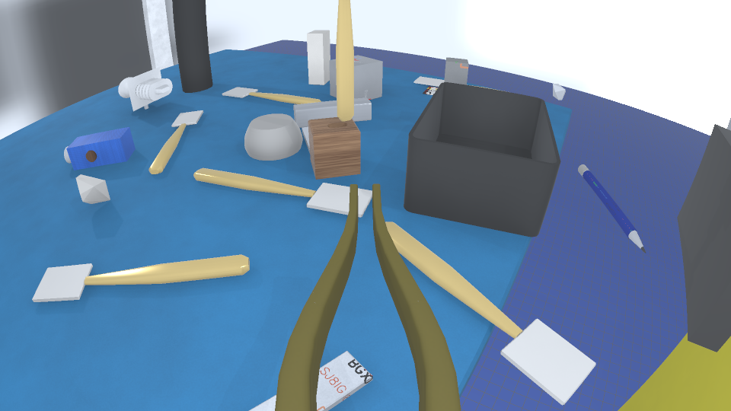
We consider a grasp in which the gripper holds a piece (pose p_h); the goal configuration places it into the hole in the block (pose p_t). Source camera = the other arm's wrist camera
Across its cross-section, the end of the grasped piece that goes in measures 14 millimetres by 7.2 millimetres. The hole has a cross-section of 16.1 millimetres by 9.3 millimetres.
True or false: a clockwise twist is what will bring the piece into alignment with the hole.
True
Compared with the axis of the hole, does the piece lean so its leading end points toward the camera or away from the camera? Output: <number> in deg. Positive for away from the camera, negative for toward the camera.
0
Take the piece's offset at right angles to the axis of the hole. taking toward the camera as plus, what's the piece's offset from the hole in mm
-5 mm
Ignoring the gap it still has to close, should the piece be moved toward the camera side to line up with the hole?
Yes
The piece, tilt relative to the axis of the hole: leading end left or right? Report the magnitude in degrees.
0°
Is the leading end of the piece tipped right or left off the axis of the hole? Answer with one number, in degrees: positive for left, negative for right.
0
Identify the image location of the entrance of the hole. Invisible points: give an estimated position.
(337, 125)
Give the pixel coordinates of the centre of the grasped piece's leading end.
(345, 119)
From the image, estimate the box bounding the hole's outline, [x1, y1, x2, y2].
[327, 122, 348, 127]
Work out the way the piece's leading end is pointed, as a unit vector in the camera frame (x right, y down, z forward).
[-0.01, 0.82, 0.57]
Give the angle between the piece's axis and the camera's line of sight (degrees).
68°
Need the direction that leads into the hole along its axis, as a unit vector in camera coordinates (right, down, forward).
[-0.01, 0.82, 0.57]
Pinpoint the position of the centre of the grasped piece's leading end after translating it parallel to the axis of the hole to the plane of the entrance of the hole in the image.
(345, 122)
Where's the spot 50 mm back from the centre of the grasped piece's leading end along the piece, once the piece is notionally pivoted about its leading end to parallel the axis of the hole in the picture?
(344, 57)
